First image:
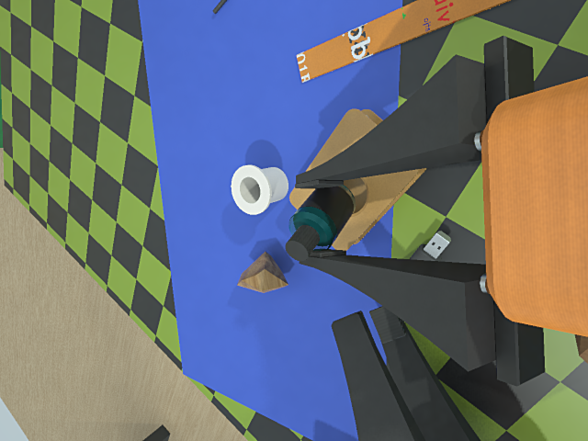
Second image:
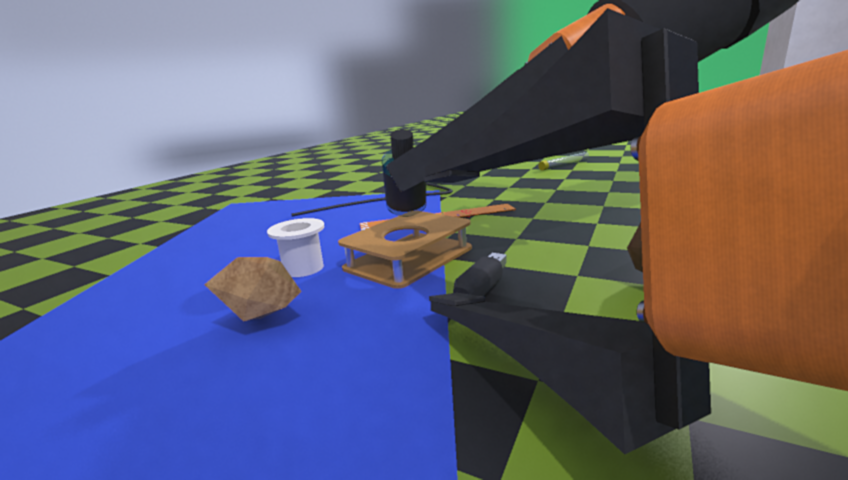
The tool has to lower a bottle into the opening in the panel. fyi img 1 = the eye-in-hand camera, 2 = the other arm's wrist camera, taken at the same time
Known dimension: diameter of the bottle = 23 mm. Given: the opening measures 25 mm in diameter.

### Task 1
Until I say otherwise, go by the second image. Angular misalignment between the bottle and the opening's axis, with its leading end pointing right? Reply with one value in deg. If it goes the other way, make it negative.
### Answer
-1

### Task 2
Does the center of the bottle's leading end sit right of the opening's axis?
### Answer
yes

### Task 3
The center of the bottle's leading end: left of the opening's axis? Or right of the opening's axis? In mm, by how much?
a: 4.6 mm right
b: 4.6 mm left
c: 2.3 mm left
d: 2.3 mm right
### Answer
d

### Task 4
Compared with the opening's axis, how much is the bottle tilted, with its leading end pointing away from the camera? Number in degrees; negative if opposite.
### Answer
21

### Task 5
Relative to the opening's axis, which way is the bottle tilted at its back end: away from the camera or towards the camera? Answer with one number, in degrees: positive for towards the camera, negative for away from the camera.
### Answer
21
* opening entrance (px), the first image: [345, 193]
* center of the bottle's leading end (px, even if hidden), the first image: [336, 198]
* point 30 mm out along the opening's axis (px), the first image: [319, 203]
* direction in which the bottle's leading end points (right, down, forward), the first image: [0.47, -0.56, 0.69]
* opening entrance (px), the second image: [405, 233]
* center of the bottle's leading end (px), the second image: [406, 206]
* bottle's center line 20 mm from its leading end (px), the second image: [404, 176]
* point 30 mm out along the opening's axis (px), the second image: [400, 182]
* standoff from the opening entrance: 15.8 mm
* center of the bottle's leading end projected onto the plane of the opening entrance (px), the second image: [408, 232]
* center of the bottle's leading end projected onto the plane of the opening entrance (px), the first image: [349, 193]
